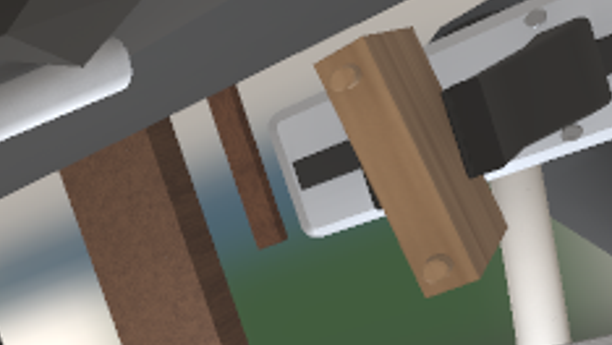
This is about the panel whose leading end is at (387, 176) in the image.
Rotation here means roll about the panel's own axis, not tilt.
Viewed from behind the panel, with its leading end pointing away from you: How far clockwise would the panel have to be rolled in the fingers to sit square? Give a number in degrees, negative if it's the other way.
-5.8

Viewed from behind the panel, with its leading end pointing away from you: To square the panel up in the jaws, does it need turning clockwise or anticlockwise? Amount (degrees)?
Anticlockwise, 5.8°

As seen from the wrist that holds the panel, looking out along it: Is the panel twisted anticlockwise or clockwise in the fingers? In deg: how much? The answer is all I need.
Clockwise, 5.8°

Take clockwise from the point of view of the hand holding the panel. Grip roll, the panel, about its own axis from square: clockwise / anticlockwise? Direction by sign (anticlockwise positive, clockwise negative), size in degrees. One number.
-5.8
